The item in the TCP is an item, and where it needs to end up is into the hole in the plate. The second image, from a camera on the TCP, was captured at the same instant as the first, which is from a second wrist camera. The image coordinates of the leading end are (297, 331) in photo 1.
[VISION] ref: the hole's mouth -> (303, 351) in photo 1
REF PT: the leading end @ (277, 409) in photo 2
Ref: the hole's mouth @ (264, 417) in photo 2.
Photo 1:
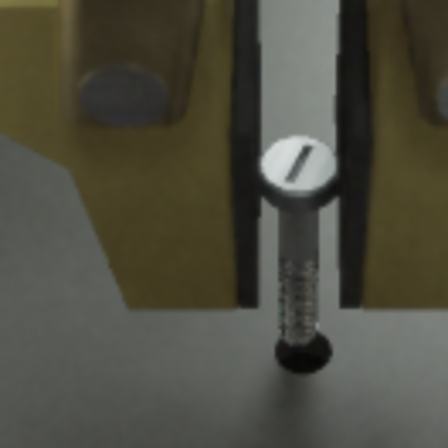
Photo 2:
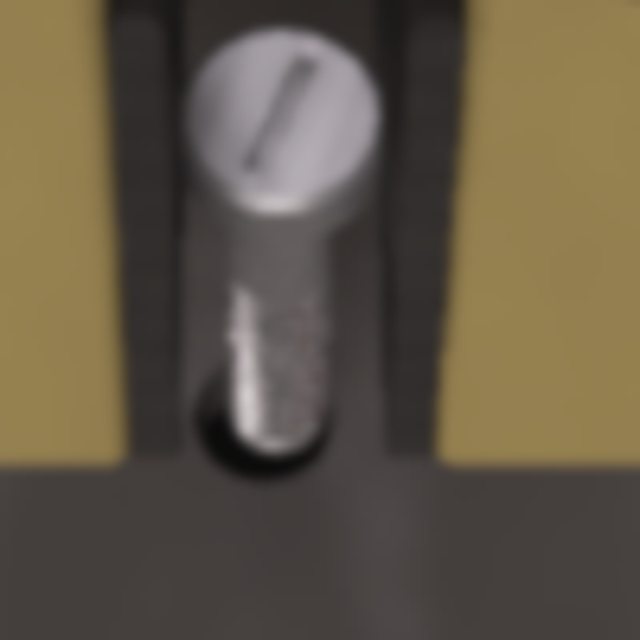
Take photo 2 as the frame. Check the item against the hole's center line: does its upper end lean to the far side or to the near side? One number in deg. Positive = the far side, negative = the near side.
0
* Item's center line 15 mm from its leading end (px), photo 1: (298, 201)
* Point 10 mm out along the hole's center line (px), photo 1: (304, 269)
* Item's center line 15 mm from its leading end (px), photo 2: (280, 182)
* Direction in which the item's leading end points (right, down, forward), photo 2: [0.00, 0.46, 0.89]
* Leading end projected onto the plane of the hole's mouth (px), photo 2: (277, 433)
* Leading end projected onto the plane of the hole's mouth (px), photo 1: (297, 345)
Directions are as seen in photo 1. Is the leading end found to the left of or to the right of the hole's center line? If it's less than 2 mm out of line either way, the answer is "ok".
ok
